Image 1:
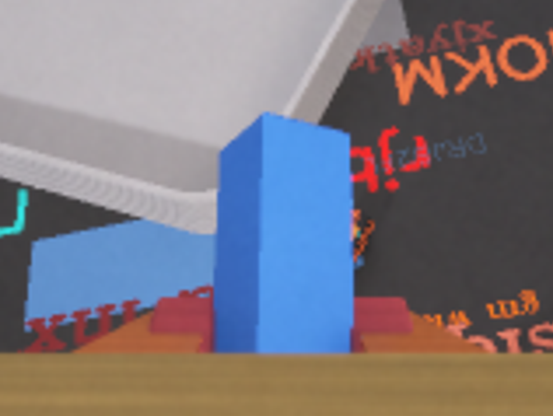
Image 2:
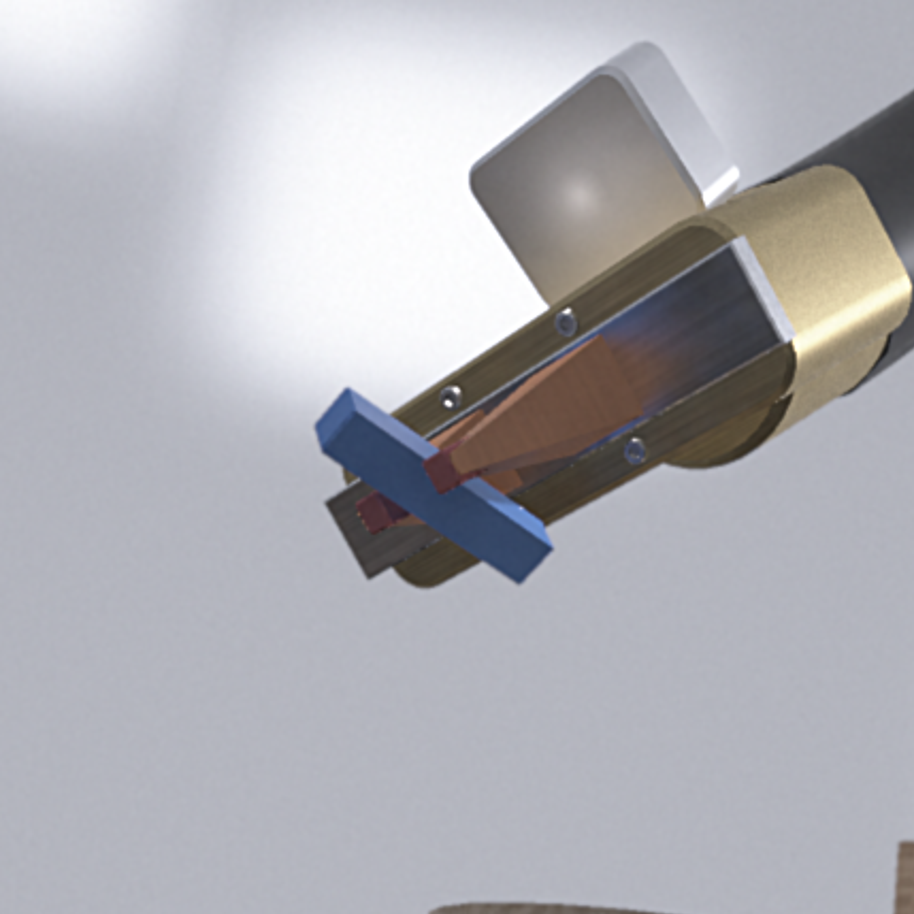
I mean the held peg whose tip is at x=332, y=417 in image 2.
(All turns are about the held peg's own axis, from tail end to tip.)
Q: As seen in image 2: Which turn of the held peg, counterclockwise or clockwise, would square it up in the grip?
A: clockwise

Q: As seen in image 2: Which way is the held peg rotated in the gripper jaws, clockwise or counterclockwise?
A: counterclockwise

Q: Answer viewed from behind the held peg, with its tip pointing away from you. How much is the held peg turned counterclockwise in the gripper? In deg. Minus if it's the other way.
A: -28

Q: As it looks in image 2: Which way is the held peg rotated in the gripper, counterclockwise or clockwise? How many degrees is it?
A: 28° counterclockwise
